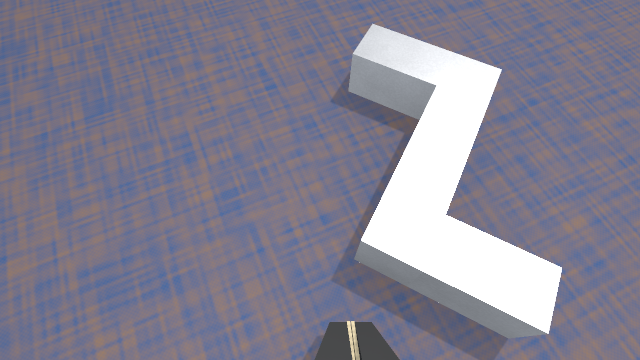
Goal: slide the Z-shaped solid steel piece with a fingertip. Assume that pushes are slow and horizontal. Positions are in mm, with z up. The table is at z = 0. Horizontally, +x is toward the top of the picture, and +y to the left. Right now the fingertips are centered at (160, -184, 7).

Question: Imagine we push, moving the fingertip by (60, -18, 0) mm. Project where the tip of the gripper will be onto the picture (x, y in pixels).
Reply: (391, 159)

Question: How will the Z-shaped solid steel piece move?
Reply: It slides, and turns clockwise by about 10° (seen from above).
